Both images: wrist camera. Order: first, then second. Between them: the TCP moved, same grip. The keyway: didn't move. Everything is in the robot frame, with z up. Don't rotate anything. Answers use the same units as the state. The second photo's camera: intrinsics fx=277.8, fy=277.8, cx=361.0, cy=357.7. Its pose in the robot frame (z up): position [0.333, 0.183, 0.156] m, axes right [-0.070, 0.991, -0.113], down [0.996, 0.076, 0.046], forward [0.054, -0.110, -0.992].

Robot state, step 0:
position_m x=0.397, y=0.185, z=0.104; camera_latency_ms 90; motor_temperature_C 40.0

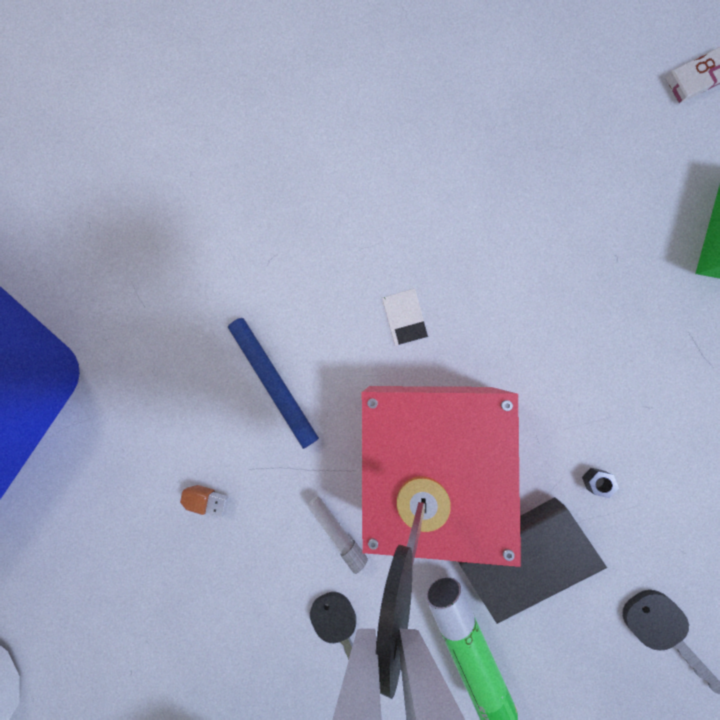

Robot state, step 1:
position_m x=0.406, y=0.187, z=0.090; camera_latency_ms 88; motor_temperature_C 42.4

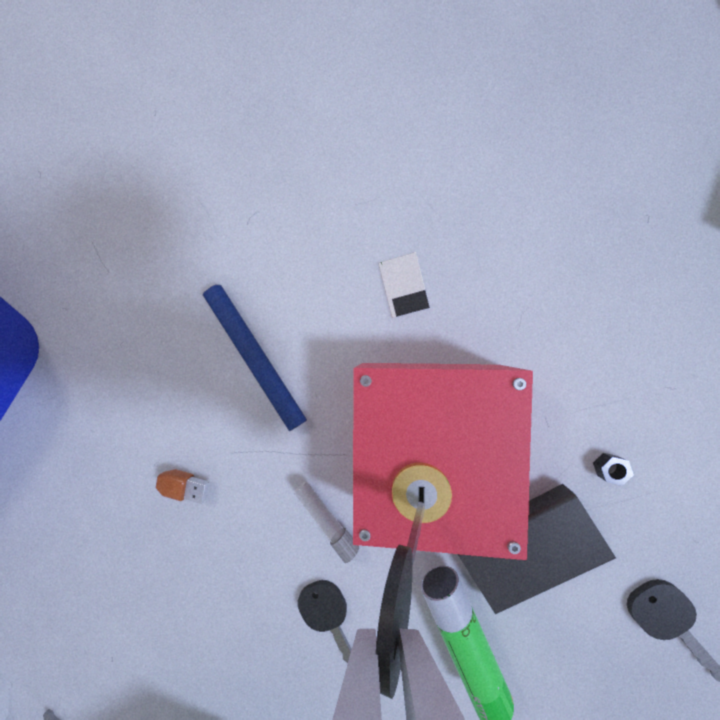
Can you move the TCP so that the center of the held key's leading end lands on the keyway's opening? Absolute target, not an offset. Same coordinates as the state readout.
x=0.402, y=0.187, z=0.089
